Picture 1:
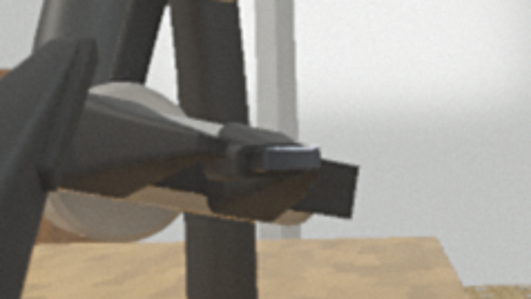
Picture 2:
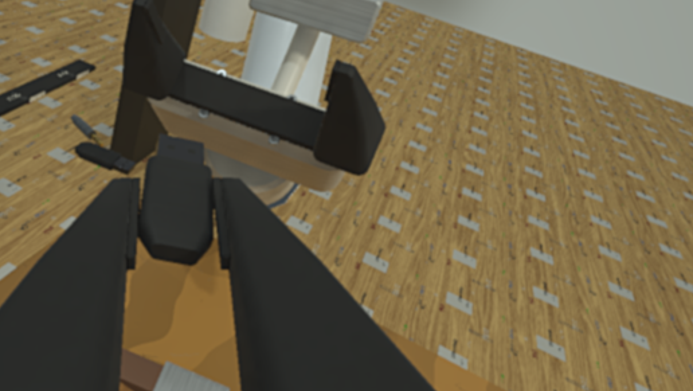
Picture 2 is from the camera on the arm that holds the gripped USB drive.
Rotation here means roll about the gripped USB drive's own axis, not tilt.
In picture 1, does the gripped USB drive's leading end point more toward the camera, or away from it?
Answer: toward
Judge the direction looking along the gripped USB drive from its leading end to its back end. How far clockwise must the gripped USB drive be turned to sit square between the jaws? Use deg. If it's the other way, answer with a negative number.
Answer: 12
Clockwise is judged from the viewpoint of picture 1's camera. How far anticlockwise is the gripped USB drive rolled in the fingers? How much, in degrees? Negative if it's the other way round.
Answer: 12
